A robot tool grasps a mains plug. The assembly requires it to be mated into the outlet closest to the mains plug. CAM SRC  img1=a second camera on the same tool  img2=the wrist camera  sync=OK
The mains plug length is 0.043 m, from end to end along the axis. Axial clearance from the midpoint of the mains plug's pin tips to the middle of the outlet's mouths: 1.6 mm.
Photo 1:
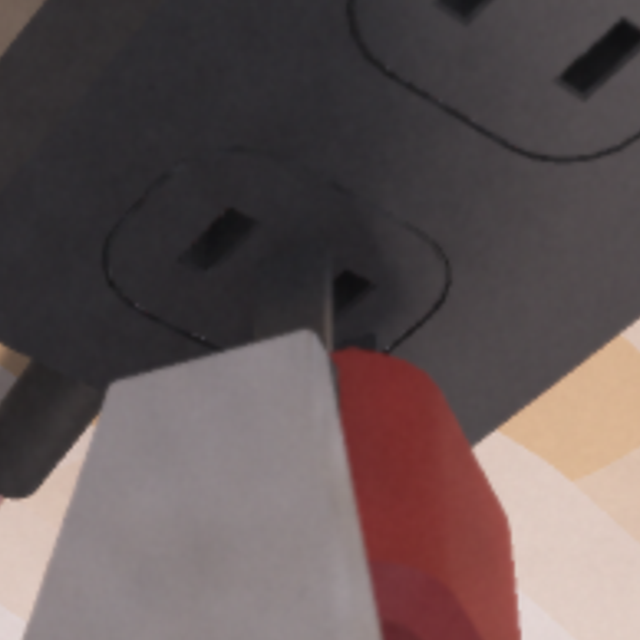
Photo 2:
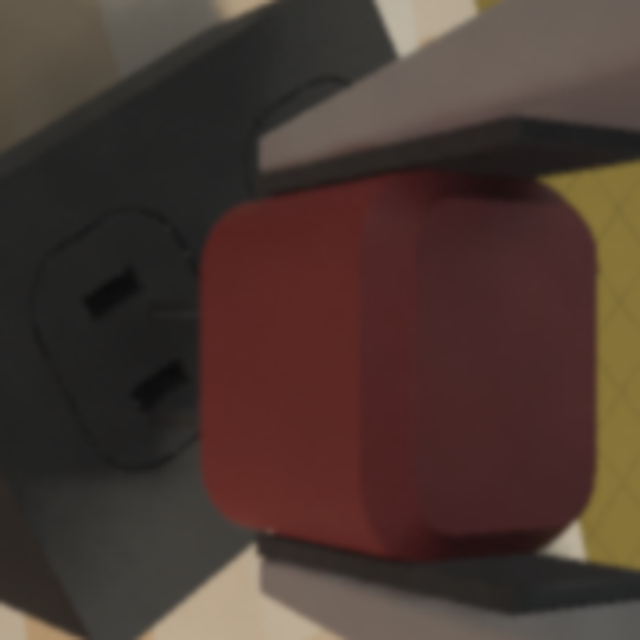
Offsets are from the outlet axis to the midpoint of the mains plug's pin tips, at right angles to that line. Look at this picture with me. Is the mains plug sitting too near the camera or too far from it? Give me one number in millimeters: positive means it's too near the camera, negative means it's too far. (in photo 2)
-2.9 mm
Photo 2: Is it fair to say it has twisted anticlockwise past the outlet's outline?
No
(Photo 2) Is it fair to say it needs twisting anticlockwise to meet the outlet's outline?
Yes
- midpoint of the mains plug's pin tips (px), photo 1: [320, 298]
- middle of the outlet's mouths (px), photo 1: [276, 273]
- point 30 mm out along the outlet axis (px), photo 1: [273, 552]
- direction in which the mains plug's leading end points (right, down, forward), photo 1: [-0.02, -0.68, 0.73]
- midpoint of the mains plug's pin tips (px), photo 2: [167, 364]
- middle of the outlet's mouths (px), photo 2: [137, 339]
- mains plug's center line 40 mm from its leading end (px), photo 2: [480, 366]
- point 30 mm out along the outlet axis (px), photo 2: [339, 334]
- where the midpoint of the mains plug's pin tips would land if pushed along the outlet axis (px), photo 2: [158, 364]
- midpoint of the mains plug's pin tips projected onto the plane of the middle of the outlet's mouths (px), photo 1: [319, 285]
